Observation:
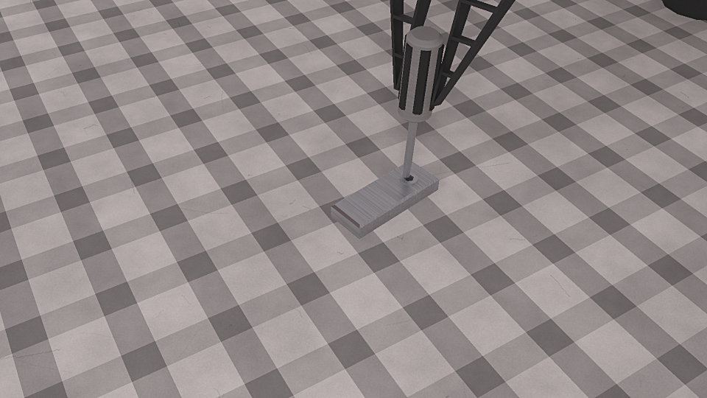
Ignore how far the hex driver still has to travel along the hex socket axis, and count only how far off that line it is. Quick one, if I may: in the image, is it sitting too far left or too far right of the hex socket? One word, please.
left
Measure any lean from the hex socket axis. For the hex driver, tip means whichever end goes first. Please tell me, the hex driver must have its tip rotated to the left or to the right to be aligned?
To the right.
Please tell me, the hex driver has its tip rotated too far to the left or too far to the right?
Too far to the left.
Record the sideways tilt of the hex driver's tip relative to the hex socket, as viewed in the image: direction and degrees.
Left, 2°
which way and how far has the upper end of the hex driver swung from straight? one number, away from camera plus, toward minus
-2°
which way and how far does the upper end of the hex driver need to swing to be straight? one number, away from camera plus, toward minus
+2°
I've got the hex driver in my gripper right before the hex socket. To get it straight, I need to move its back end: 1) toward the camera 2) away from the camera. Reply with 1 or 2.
2
